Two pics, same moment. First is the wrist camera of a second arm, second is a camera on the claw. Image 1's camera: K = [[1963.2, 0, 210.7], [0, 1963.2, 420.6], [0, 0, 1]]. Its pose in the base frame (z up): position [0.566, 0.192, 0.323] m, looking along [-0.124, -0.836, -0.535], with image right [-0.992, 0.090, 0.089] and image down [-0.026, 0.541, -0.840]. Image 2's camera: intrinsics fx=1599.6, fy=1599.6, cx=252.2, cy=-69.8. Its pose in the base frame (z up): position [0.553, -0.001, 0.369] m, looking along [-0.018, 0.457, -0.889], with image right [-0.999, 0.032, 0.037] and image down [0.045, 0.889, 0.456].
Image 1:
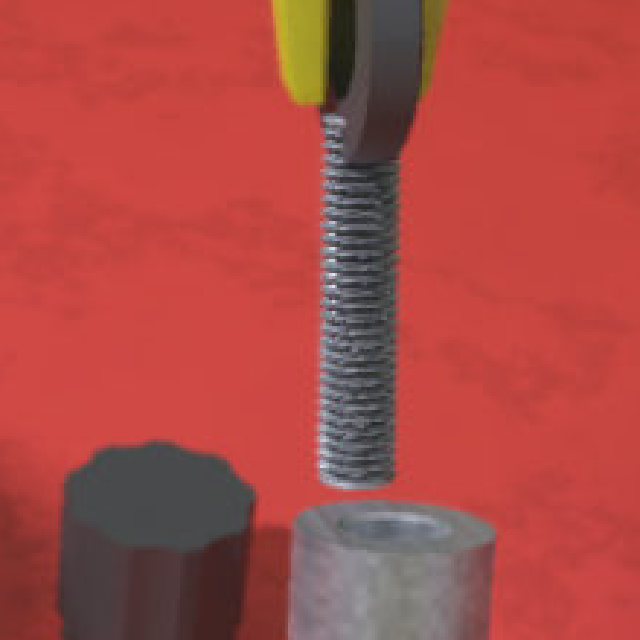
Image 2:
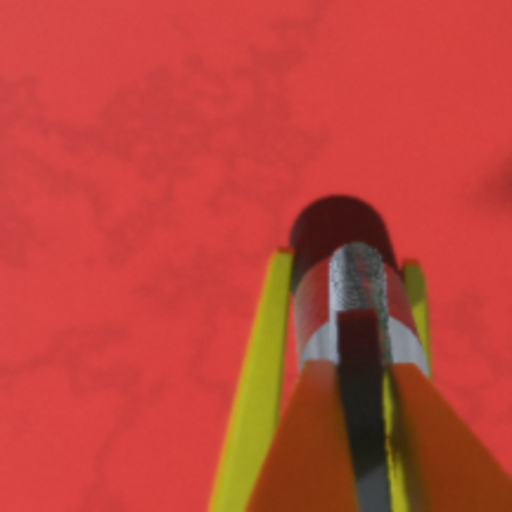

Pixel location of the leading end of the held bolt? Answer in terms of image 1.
x=356, y=478

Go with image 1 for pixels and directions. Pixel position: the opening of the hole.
x=393, y=525

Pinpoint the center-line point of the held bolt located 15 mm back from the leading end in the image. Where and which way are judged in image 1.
x=360, y=244

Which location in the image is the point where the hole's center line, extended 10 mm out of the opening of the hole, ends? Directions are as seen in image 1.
x=402, y=355

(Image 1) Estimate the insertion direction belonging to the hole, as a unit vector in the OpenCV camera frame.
[-0.03, 0.98, 0.21]

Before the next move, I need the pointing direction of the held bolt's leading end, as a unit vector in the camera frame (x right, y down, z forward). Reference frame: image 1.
[0.01, 0.96, 0.30]

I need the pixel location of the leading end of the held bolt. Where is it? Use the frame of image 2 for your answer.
x=356, y=266

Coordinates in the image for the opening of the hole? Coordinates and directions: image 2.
x=363, y=373

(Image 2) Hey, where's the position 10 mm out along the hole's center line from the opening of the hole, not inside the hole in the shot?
x=371, y=419

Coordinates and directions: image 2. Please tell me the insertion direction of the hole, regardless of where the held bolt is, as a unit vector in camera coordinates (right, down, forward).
[0.00, -0.11, 0.99]

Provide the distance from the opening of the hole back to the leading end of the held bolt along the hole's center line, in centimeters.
0.03

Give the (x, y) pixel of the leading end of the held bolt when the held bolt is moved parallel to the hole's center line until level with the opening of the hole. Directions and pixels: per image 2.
x=356, y=265

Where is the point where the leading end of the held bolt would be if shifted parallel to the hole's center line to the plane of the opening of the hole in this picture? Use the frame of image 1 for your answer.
x=356, y=483

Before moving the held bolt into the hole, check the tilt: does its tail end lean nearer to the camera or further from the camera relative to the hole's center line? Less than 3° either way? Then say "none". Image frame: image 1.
Nearer

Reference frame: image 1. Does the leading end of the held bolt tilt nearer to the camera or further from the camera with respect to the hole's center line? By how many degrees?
5° further

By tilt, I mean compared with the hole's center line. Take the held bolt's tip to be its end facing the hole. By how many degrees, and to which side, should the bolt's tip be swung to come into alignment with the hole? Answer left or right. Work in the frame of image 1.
2 degrees, left

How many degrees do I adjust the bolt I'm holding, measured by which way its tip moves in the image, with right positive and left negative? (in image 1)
-2°

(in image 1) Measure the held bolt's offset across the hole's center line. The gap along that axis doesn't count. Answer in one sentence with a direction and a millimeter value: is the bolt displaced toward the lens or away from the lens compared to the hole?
It is displaced 9.8 mm away from the lens.

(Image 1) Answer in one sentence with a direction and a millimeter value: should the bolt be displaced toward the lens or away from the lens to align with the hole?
It should be displaced 9.8 mm toward the lens.

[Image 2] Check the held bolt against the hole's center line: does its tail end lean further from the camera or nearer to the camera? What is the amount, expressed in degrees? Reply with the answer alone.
4° further

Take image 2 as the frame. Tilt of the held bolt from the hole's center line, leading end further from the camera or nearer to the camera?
Nearer
